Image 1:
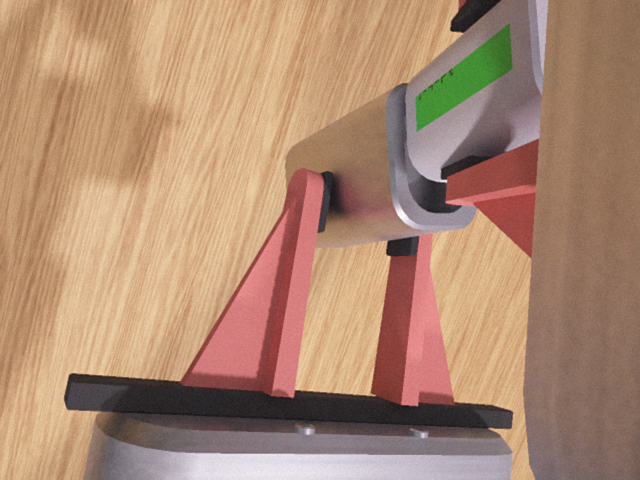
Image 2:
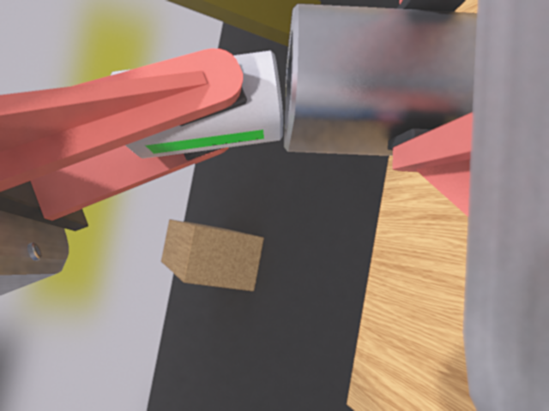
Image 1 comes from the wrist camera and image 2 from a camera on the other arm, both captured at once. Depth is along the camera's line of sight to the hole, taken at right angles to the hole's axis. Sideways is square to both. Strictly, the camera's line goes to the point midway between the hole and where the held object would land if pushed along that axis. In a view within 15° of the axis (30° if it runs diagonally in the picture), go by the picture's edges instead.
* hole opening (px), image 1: [436, 156]
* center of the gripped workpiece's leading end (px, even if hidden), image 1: [439, 127]
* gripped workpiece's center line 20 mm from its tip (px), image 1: [497, 91]
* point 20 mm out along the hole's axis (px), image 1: [506, 132]
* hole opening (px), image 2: [288, 84]
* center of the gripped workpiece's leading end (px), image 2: [278, 97]
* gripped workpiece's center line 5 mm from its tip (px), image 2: [259, 100]
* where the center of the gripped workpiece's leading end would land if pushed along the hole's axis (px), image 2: [287, 98]
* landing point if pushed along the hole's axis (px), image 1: [433, 130]
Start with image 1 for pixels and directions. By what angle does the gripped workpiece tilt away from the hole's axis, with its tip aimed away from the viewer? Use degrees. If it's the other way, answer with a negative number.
8
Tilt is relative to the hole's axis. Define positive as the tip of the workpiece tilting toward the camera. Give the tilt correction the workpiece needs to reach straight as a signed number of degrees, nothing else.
8
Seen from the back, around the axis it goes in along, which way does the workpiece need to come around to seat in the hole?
Counterclockwise
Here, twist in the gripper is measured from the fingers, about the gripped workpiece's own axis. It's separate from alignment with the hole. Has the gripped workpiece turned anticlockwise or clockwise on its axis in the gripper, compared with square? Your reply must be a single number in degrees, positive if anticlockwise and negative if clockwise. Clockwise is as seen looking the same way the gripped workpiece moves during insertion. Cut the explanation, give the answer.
1
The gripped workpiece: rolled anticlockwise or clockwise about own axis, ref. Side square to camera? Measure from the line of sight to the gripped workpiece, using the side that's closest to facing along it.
clockwise
